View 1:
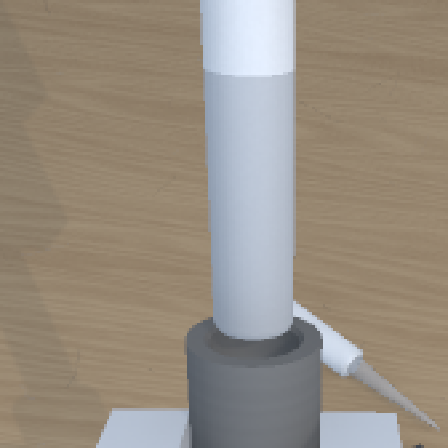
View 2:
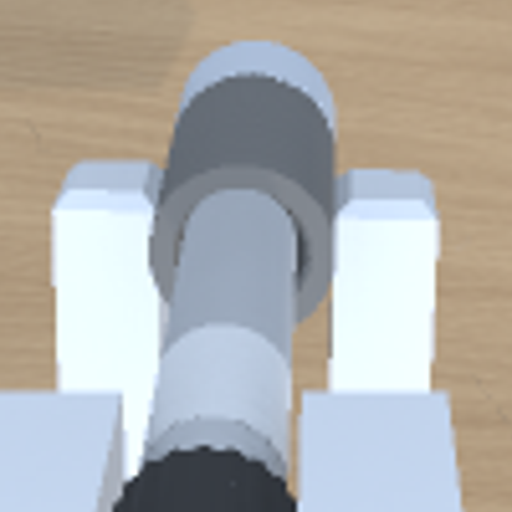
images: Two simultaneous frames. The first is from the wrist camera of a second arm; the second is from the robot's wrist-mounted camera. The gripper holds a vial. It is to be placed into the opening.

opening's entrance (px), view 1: [254, 337]
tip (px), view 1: [253, 325]
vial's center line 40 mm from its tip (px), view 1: [248, 51]
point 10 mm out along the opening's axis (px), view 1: [252, 275]
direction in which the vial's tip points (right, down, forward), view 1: [-0.04, 0.87, 0.49]
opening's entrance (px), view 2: [242, 255]
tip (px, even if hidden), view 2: [240, 238]
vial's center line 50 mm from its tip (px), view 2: [217, 445]
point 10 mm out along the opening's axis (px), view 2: [238, 289]
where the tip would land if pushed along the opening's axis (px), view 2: [241, 234]
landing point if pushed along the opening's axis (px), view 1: [254, 331]
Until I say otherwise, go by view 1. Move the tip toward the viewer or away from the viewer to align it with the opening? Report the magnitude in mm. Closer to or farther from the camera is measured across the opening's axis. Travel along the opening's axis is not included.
toward, 2.4 mm
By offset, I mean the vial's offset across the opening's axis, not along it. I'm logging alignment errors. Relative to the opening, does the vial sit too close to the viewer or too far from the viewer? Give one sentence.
It sits too far from the viewer.
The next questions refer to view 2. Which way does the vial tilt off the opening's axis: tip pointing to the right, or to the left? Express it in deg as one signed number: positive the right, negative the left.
0
